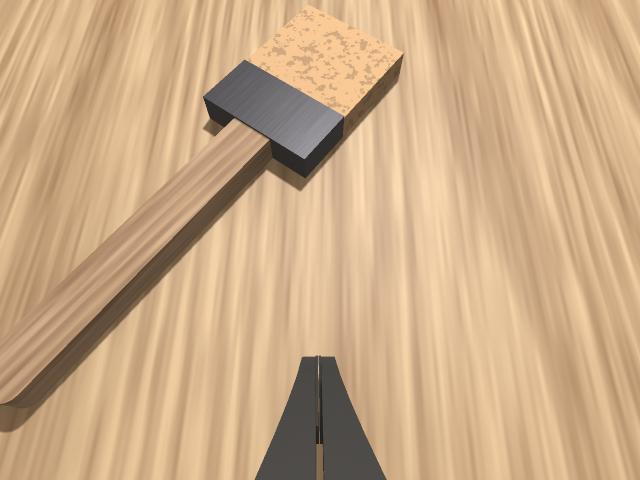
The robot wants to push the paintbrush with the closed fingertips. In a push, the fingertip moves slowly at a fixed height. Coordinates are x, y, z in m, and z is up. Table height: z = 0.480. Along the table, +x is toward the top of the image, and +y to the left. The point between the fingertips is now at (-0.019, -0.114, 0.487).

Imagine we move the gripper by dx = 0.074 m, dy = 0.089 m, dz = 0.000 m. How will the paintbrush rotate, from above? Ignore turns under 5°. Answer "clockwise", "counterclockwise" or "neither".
clockwise

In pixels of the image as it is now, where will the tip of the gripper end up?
(90, 168)

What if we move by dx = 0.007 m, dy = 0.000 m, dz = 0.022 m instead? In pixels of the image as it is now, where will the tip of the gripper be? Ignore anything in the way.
(318, 322)

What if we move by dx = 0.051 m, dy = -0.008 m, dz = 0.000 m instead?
(341, 221)

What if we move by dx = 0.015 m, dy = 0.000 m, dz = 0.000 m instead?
(318, 317)
